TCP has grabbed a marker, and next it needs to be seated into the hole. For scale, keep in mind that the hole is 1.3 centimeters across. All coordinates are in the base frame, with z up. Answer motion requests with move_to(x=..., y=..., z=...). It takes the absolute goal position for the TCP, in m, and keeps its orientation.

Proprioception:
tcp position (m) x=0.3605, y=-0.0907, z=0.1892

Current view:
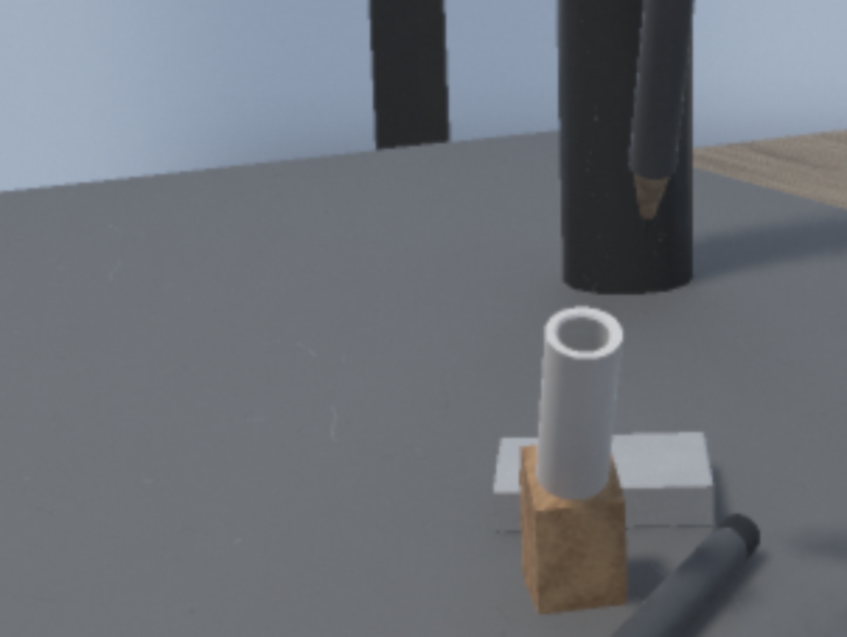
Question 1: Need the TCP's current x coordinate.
0.3605 m
